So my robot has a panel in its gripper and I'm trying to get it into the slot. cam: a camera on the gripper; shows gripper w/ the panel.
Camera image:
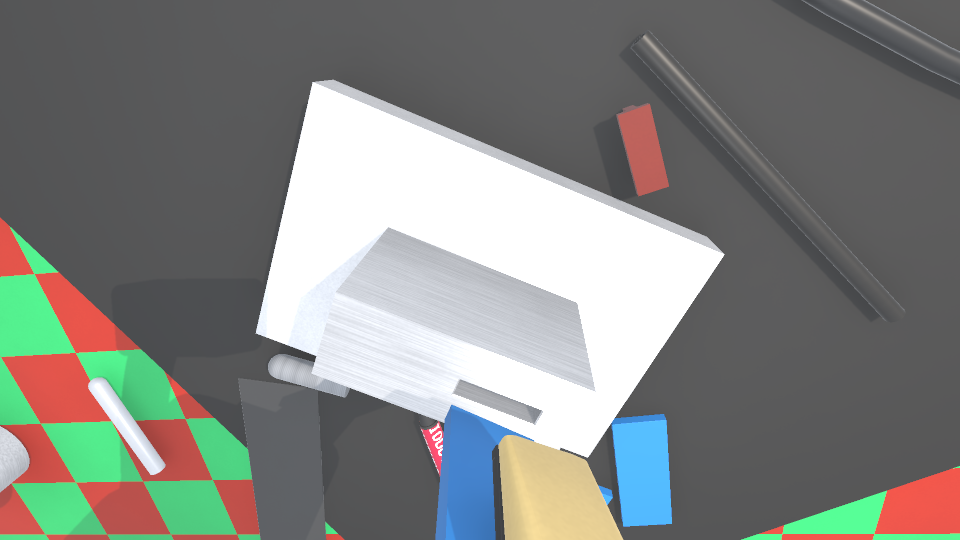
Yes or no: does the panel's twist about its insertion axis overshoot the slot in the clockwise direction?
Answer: Yes
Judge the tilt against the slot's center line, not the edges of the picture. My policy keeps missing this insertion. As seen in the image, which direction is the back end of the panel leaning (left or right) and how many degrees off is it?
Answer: Right, 6 degrees
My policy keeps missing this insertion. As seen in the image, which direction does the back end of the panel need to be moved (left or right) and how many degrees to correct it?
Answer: Left, 6 degrees
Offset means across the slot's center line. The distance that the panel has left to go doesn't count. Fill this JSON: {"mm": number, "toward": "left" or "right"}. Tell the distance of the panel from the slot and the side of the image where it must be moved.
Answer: {"mm": 1, "toward": "right"}
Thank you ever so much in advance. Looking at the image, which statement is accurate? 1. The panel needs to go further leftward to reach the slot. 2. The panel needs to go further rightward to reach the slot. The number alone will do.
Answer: 2
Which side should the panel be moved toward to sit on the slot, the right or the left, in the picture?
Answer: right
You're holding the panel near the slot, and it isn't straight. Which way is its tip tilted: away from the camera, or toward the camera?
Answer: away
